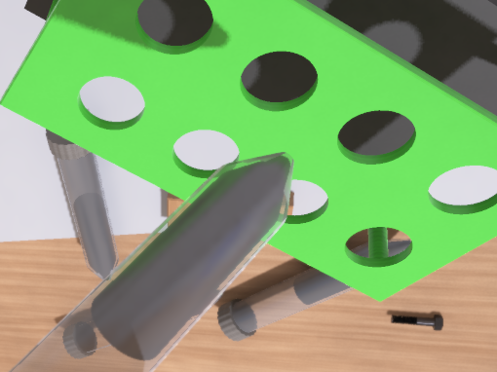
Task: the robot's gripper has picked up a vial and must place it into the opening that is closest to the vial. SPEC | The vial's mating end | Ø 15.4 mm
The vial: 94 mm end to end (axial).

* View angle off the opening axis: 38 deg
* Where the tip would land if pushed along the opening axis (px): (289, 68)
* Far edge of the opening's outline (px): (276, 111)
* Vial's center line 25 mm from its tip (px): (215, 232)
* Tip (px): (284, 160)
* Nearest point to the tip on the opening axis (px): (271, 174)

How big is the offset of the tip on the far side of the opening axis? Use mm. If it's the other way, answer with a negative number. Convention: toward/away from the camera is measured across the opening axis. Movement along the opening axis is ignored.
-3.6

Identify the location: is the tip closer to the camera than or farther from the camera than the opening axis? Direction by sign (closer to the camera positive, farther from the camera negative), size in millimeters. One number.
3.6

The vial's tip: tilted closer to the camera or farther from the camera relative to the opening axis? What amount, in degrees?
10 deg farther

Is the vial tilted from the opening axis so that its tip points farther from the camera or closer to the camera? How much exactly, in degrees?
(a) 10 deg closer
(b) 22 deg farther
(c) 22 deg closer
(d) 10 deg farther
d

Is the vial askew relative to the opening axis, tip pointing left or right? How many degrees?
25 deg right

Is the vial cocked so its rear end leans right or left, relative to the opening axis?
Left
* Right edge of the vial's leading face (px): (294, 163)

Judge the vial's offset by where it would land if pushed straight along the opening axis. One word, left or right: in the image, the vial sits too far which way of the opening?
right

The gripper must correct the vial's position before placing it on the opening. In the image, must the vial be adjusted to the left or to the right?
To the left
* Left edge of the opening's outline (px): (239, 83)
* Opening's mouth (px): (278, 82)
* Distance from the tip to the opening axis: 4.2 mm
